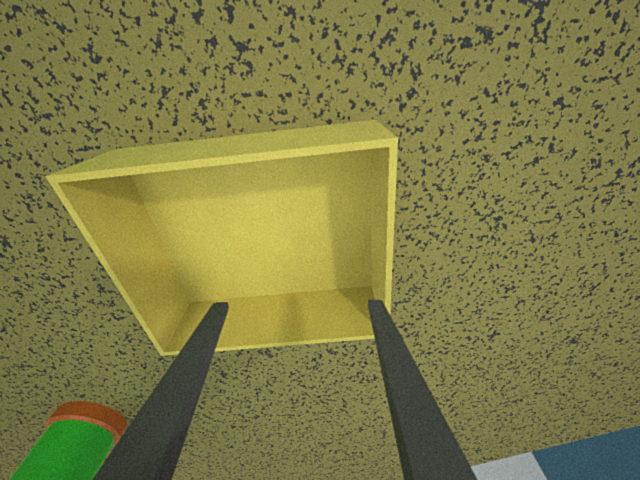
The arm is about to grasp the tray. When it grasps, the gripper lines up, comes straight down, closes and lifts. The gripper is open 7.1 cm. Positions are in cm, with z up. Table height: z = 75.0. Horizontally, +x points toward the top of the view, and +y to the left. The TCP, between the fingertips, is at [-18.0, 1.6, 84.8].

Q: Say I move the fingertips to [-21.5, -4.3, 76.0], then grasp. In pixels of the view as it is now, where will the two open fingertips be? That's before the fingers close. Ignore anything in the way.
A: [333, 258] and [416, 257]

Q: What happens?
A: It's held firmly, and lifts cleanly.

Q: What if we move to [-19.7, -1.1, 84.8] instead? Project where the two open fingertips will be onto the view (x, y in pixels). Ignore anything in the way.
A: [283, 326] and [414, 324]

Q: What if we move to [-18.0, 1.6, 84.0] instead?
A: [232, 293] and [365, 291]

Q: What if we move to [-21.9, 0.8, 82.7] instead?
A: [259, 324] and [368, 322]

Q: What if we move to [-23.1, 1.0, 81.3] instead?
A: [262, 321] and [362, 320]
